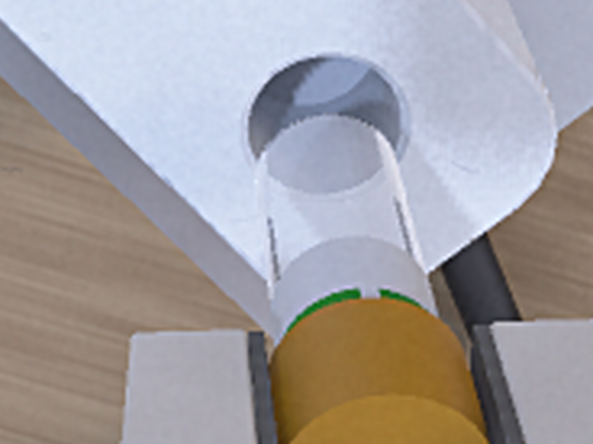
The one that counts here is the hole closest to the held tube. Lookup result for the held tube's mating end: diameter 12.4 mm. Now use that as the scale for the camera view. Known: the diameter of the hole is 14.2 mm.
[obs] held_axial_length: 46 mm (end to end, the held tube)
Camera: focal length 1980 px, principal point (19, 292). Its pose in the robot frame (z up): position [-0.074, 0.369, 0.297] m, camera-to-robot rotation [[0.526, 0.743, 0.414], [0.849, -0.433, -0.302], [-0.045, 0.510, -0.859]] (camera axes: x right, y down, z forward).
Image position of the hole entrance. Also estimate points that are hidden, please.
(325, 130)
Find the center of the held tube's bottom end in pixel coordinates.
(325, 173)
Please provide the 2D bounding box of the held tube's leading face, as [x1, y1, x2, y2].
[262, 116, 389, 228]
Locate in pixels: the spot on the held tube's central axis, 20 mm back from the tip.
(347, 288)
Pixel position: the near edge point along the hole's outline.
(311, 61)
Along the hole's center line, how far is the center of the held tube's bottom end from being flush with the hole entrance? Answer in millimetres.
9 mm
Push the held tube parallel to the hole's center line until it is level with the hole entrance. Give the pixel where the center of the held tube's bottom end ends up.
(317, 127)
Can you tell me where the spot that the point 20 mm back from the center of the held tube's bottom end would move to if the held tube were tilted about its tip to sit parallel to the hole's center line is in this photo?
(347, 288)
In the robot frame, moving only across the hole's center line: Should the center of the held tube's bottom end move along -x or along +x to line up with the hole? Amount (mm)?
+x, 1 mm
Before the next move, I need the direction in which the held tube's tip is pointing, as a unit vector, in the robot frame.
[0.00, 0.00, -1.00]
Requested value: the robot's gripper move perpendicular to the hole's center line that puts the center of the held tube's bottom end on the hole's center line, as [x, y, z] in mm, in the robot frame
[0.6, 0.5, 0.0]
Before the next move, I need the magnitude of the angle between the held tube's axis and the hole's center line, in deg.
0°
